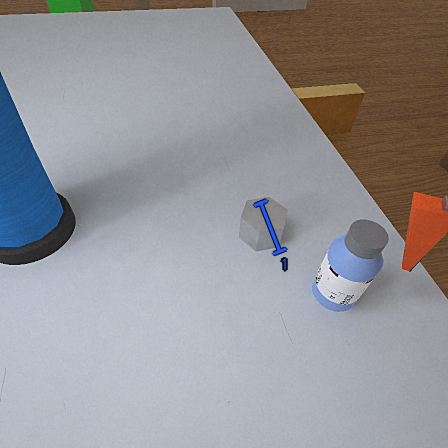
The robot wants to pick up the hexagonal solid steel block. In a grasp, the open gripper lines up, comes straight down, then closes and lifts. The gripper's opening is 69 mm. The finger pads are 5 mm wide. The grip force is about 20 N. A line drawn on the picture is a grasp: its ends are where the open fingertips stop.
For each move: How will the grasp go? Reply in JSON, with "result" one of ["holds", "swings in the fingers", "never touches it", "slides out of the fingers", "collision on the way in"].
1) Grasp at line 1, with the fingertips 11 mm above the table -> {"result": "holds"}
